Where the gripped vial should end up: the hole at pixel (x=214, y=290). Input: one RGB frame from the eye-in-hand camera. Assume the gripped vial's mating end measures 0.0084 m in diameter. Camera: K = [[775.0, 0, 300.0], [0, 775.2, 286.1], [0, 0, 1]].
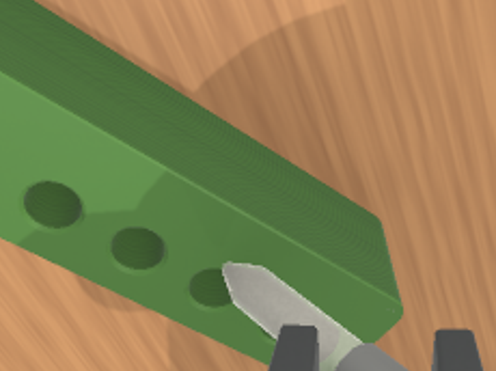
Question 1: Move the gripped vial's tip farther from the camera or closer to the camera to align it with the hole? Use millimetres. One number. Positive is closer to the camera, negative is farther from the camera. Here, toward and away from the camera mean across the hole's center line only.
-7.6
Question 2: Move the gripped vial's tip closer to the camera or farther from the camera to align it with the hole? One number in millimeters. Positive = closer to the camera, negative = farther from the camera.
-7.6
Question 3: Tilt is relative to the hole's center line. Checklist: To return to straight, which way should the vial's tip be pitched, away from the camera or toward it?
The tip should be pitched 6.4° toward the camera.
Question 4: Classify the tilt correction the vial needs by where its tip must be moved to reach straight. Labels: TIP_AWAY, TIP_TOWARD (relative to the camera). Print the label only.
TIP_TOWARD
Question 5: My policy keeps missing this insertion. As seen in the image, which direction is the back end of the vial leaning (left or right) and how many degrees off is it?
Right, 34.5 degrees
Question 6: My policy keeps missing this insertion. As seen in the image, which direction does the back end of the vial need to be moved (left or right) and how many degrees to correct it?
Left, 34.5 degrees
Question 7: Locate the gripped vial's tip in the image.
[226, 267]
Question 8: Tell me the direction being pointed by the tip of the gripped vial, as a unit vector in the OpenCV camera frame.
[-0.63, -0.47, 0.62]
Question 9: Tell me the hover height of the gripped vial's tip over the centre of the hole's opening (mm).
2.2 mm
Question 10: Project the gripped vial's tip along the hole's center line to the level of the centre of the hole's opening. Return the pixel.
[226, 259]
